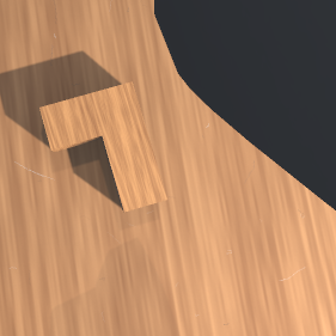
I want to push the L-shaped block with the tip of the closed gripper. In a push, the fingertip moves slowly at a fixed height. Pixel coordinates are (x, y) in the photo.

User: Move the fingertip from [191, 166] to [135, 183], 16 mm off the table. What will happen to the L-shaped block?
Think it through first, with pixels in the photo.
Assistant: In the photo, it goes mostly left.
The center of mass is at [109, 139].
The push's line passes below the center of mass.
Pushing left, below the center of mass, turns it clockwise.
Answer: It slides, and turns clockwise by about 25° (seen from above).
